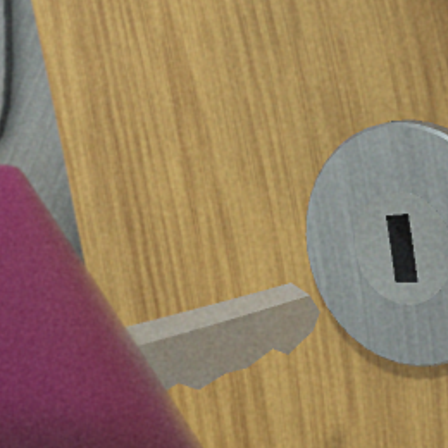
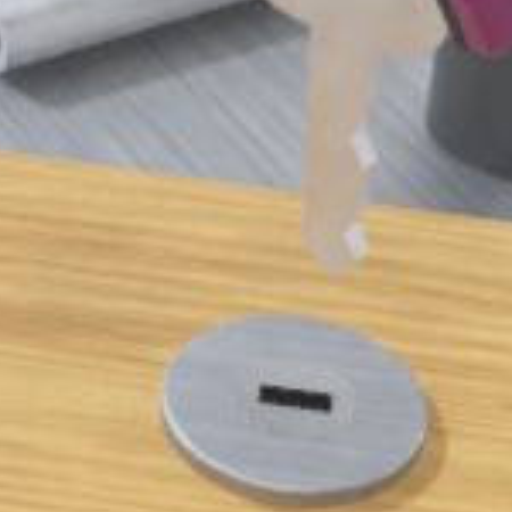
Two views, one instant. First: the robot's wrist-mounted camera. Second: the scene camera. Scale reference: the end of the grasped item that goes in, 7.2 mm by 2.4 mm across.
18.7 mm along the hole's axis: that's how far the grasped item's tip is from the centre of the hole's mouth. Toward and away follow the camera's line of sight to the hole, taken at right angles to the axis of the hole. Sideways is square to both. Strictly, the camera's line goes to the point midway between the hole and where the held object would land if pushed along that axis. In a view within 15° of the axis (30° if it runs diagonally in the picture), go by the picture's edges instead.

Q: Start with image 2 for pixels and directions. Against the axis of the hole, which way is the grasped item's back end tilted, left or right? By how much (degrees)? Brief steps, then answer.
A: Tip at [337, 268]
30 mm back along its center line: [347, 29]
If it were straight, that would be at [372, 30]
The difference has a component of 25.0 px left
At about 10.2 px/mm, that's 25.0 / 10.2 = 2.5 mm
Its back end leans asin(2.5 / 30) = 5° that way, so its tip points right
Answer: Left, 5 deg
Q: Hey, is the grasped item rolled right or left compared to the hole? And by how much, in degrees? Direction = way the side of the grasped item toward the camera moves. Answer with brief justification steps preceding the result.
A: Across its tip, its midline runs from [328, 264] to [345, 272]
Matched to the hole, that would run from [326, 267] to [347, 269]
So it's rolled about 30° left
Answer: Left, 30 deg
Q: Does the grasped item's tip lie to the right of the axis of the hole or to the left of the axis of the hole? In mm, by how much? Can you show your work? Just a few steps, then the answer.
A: Tip at [337, 268], hole at [295, 398]
Gap along the axis ≈ 18.7 mm
Pushed straight in, it lands at [316, 405]
Its miss has a component of 21.6 px right
Scale that way ≈ 9.39 px/mm
Offset = 21.6 / 9.39 = 2.3 mm
Answer: Right, 2.3 mm
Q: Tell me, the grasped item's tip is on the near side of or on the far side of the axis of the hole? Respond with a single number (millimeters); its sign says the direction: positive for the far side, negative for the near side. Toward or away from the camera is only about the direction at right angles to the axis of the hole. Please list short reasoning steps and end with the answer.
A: Image 2: tip at [337, 268], hole at [295, 398]
Image 1: tip at [307, 315], hole at [402, 248]
Let g be the gap along the axis, d the offset away from image 2's camera, and s the offset to the right in image 2
s ≈ 2.3 mm
In image 2 it looks 13.9 mm out along the axis: 0.76 g + 0.65 d = 13.9
In image 1 it looks 11.0 mm out along the axis: 0.53 g - 0.8 d + 0.28 s = 11.0
Solving: g = 18.7 mm, d = -0.5 mm
Answer: -0.5
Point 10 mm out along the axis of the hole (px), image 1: [356, 270]
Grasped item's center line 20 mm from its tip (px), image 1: [156, 363]
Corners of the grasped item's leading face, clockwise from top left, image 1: [302, 299], [320, 311], [313, 330], [295, 318]
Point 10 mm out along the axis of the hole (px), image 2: [306, 326]
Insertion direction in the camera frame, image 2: [-0.11, 0.79, 0.60]
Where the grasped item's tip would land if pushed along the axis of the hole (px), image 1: [400, 268]
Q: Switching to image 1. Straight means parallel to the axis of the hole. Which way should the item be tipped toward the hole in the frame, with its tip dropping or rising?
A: rising
